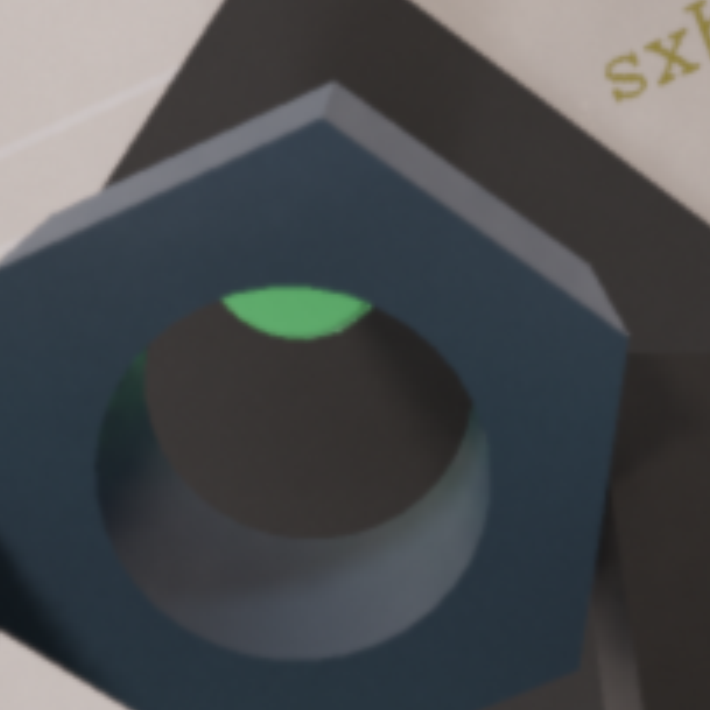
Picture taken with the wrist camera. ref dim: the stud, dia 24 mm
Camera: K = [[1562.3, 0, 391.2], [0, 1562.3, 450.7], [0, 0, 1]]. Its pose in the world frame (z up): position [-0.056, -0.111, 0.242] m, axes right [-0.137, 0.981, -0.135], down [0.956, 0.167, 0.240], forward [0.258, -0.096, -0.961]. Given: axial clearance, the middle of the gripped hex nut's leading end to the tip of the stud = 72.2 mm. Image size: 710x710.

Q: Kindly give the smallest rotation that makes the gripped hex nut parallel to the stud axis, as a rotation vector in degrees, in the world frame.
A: [8, -4, 0]
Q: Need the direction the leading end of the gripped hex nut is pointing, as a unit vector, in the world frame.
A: [-0.07, -0.15, -0.99]
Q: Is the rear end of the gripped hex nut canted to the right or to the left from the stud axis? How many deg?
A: right, 8 degrees
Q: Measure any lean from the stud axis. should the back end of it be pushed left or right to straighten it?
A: left
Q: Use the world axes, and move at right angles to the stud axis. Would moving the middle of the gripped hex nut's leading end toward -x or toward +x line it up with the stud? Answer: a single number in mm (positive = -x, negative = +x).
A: 0
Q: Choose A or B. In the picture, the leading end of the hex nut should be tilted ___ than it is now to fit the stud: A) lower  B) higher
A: A
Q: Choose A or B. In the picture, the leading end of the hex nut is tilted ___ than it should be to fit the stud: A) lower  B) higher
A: B
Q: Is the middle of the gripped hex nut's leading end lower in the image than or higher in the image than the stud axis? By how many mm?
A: lower, 2 mm
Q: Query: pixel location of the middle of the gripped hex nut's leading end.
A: (309, 387)
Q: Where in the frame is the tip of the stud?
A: (293, 243)
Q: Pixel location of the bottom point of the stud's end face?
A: (295, 333)
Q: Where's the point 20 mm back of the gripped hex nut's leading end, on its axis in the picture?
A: (293, 479)
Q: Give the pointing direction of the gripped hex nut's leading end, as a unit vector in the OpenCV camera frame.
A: [0.00, -0.32, 0.95]
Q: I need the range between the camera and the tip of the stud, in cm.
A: 18.8 cm
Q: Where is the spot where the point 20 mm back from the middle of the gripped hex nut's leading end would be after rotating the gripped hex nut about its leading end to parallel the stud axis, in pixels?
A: (249, 452)
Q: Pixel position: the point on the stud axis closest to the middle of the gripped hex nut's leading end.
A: (105, 351)
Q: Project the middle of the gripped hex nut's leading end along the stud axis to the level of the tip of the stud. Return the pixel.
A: (423, 264)
